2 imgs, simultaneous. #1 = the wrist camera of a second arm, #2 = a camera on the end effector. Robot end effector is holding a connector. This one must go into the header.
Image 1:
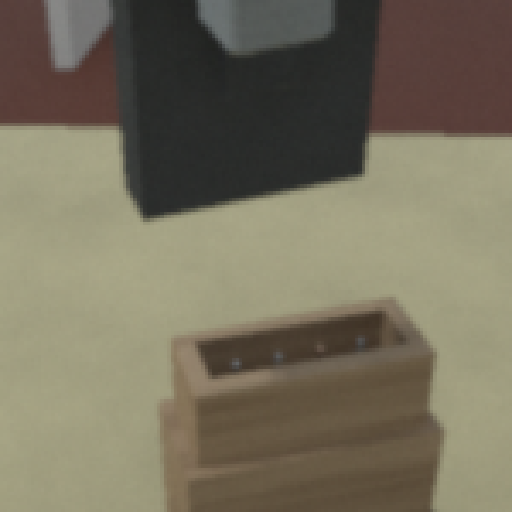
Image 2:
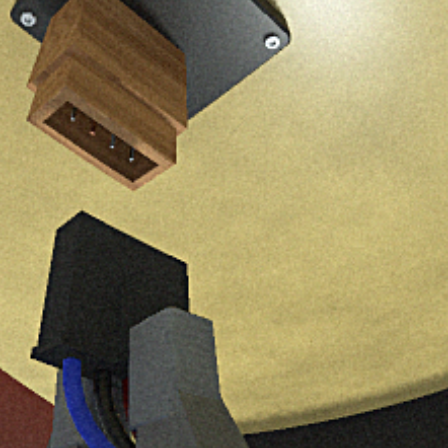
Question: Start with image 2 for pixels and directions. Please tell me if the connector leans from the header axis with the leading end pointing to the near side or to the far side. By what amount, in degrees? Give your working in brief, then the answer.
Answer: Leading end at (123, 247)
20 mm back along its center line: (119, 332)
If it were straight, that would be at (115, 333)
The difference has a component of 1.7 px to the near side
At about 2.26 px/mm, that's 1.7 / 2.26 = 0.8 mm
Its back end leans asin(0.8 / 20) = 2° that way, so its leading end points to the far side
=> Far side, 2°
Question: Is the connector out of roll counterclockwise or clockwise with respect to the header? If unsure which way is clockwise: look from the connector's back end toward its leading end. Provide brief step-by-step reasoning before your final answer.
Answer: Across its leading end, its midline runs from (68, 219) to (173, 270)
Matched to the header, that would run from (71, 217) to (171, 272)
So it's rolled about 3° counterclockwise
=> Counterclockwise
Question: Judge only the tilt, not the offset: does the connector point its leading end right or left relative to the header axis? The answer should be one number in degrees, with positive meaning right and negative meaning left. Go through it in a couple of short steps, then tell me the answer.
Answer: Leading end at (123, 247)
20 mm back along its center line: (119, 332)
If it were straight, that would be at (115, 333)
The difference has a component of 3.7 px right
At about 5.64 px/mm, that's 3.7 / 5.64 = 0.7 mm
Its back end leans asin(0.7 / 20) = 2° that way, so its leading end points left
=> -2
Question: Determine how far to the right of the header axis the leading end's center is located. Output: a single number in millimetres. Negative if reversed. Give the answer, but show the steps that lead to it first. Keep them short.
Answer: Leading end at (123, 247), header at (101, 144)
Gap along the axis ≈ 25.0 mm
Pushed straight in, it lands at (132, 160)
Its miss has a component of 32.0 px right
Scale that way ≈ 4.32 px/mm
Offset = 32.0 / 4.32 = 7.4 mm
=> 7.4
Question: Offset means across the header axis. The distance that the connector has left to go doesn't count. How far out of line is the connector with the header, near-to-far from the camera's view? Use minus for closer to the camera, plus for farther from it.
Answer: +4.0 mm
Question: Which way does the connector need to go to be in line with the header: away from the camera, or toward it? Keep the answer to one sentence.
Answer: It needs to go toward the camera.
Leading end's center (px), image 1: (243, 183)
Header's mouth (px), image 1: (299, 342)
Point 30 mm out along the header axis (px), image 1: (308, 127)
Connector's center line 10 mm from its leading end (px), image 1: (244, 101)
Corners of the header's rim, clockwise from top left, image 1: (193, 342), (383, 308), (409, 343), (210, 379)
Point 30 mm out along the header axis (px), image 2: (84, 251)
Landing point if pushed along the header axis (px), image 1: (243, 358)
